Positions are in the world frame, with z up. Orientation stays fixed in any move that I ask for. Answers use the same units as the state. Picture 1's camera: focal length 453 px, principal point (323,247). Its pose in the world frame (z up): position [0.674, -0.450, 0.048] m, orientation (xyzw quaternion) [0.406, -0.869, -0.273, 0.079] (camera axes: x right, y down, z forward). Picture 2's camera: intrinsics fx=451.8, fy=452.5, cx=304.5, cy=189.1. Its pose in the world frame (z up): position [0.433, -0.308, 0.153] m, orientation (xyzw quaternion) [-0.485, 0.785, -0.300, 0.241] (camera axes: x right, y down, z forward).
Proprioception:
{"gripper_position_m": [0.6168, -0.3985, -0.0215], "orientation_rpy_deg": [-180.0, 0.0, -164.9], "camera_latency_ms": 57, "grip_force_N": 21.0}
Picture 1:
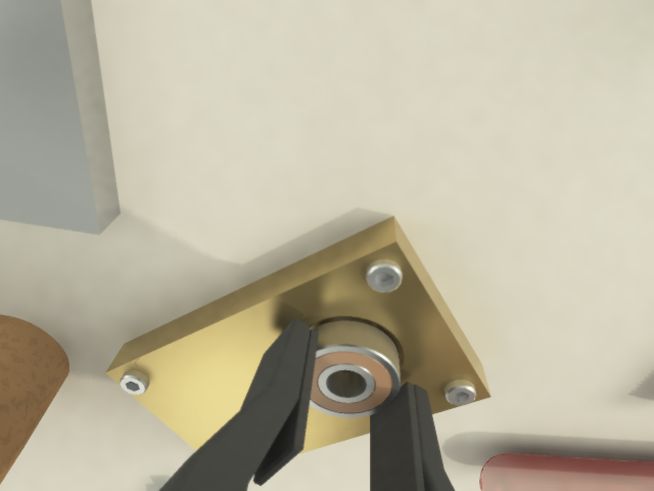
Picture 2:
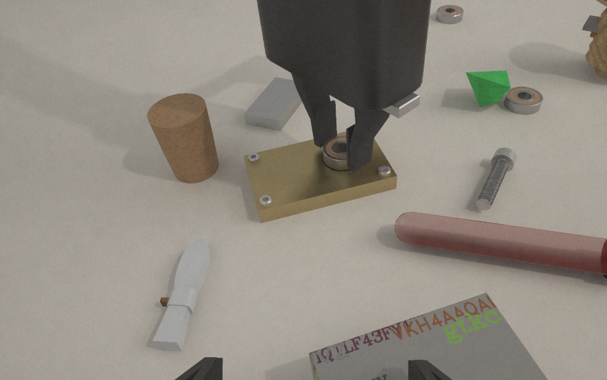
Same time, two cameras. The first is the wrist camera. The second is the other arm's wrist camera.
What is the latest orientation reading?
[-180.0, 0.0, -164.9]
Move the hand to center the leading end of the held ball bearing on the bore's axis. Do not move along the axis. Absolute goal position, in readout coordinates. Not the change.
[0.6168, -0.3985, -0.0215]
